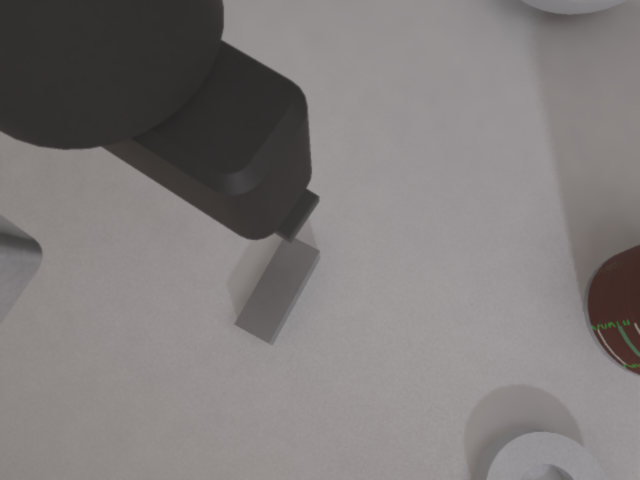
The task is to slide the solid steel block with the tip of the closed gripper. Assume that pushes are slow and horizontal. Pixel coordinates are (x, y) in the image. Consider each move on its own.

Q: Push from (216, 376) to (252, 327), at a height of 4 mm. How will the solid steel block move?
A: It slides along with almost no turn.

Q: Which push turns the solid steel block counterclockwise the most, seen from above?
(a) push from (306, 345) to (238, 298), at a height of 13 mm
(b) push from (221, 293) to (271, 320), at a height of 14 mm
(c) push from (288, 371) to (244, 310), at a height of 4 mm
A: (b)

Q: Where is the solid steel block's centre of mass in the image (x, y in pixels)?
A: (279, 289)

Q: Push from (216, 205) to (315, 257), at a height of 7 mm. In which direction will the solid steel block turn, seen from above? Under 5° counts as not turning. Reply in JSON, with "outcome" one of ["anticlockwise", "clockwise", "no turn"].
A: {"outcome": "clockwise"}

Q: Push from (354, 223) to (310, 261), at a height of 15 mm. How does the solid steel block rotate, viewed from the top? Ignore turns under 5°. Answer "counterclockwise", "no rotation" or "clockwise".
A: no rotation
